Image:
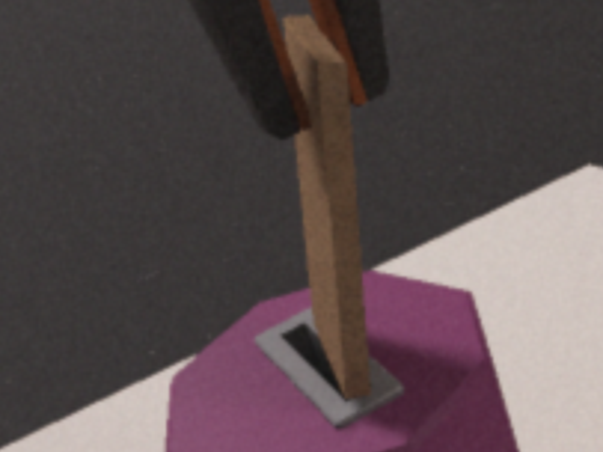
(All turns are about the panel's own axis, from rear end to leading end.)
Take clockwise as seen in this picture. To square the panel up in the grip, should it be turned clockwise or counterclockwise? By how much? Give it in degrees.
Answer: 14° counterclockwise

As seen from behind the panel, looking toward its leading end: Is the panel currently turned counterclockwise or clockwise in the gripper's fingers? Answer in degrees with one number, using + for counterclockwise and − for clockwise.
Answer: -14

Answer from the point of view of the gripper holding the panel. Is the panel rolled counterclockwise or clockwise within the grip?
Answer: Clockwise

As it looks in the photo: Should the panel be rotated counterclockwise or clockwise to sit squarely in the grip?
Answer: Counterclockwise
